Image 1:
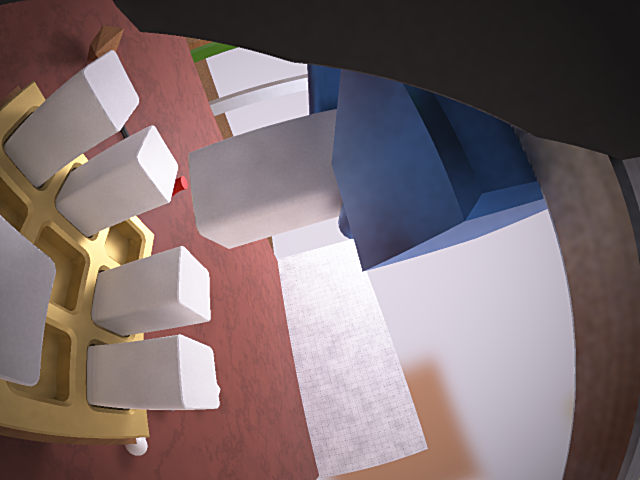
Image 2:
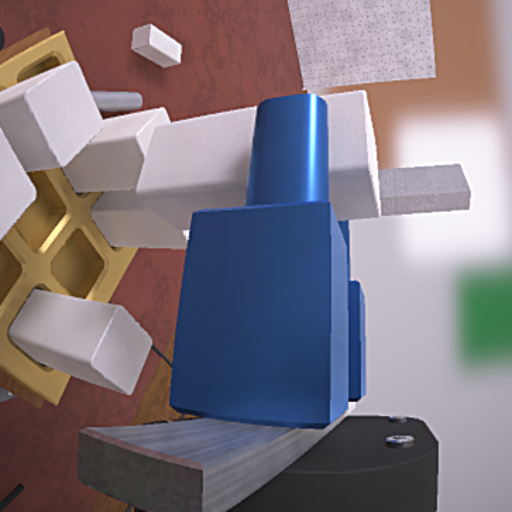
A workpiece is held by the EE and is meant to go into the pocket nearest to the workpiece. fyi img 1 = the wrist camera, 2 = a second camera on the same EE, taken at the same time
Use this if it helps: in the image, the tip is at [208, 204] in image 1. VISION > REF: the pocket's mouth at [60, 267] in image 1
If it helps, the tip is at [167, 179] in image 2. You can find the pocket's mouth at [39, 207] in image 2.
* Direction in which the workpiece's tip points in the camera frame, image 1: [-0.96, 0.28, -0.05]

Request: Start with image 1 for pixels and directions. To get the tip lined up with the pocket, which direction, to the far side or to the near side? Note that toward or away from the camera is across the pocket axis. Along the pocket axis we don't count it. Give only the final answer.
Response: Near side

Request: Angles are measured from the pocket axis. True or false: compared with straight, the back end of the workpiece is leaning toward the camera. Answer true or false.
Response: false

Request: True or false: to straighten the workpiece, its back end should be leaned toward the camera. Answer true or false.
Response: true
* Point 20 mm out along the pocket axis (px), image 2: [64, 206]
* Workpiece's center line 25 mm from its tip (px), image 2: [234, 171]
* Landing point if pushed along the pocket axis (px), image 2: [35, 190]

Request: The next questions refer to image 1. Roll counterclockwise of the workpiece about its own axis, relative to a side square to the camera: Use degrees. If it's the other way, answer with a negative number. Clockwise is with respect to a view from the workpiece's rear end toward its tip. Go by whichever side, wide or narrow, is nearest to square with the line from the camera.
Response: -25.7
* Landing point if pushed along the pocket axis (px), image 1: [69, 258]

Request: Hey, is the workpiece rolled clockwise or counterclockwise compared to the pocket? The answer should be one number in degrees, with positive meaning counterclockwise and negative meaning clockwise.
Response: 22.7
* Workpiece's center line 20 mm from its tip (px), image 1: [266, 185]
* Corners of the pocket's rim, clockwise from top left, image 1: [47, 221], [89, 256], [77, 313], [25, 282]
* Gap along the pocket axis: 77.4 mm

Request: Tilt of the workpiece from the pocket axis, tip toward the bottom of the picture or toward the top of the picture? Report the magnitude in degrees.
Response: 1.0 degrees down

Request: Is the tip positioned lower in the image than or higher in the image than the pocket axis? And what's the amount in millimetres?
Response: 2.2 mm higher

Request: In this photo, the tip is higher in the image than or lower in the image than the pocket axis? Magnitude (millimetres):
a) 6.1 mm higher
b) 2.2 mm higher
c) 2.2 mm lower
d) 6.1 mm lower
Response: b
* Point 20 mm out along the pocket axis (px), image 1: [84, 257]
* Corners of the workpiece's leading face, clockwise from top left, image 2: [155, 124], [194, 166], [181, 231], [134, 196]
